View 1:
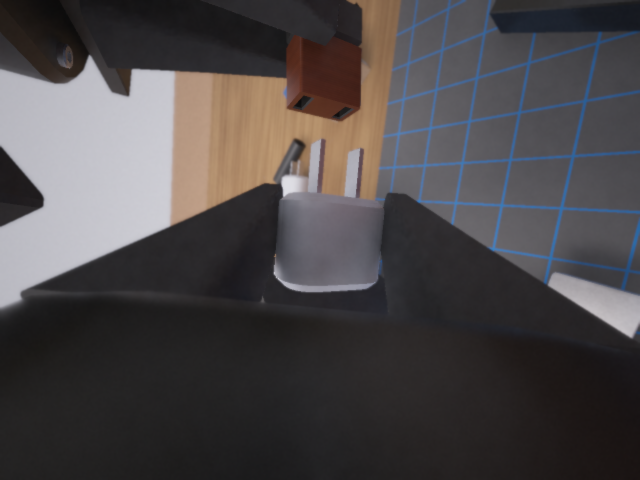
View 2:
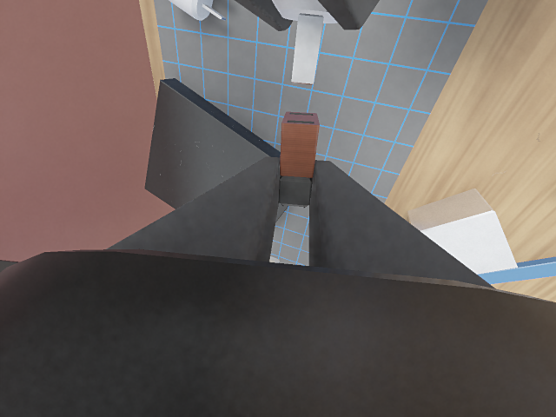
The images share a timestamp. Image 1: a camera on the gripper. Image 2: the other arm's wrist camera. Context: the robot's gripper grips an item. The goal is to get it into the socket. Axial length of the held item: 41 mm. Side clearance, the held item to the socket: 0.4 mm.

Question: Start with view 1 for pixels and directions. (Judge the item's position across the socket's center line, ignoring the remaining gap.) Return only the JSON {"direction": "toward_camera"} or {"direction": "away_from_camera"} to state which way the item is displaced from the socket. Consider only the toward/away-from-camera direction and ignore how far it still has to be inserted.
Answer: {"direction": "away_from_camera"}
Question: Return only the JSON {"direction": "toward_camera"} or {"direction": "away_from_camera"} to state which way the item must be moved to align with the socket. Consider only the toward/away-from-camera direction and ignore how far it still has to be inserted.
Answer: {"direction": "toward_camera"}
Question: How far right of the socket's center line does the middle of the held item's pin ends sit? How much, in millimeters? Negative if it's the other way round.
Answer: 4.4
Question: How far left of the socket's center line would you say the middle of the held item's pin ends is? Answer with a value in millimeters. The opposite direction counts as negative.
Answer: -4.4
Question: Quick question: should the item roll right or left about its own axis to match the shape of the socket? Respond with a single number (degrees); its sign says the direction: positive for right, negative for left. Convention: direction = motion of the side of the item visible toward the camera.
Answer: 1
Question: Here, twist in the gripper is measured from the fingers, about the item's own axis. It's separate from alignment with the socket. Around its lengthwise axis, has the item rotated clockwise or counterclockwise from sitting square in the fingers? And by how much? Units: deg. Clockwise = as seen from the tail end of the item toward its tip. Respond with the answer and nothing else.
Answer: clockwise, 29°
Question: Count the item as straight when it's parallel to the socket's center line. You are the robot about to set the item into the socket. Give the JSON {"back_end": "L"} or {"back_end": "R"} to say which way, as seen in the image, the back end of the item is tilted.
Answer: {"back_end": "L"}
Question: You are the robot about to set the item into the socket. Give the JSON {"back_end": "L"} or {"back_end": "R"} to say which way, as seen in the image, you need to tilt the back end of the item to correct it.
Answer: {"back_end": "R"}
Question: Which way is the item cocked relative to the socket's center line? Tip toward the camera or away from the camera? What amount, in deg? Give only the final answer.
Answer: toward, 2°
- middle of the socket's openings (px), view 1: (323, 108)
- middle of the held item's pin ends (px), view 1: (338, 145)
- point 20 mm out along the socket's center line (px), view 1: (322, 179)
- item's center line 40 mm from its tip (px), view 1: (326, 279)
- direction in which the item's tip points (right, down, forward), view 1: [0.08, -0.99, -0.08]
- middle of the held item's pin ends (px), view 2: (302, 81)
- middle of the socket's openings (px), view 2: (301, 117)
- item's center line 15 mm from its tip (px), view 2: (310, 18)
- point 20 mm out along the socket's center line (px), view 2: (307, 38)
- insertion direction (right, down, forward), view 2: [-0.03, 0.84, 0.55]
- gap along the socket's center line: 9.7 mm
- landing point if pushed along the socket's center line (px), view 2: (299, 114)
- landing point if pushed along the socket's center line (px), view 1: (338, 111)
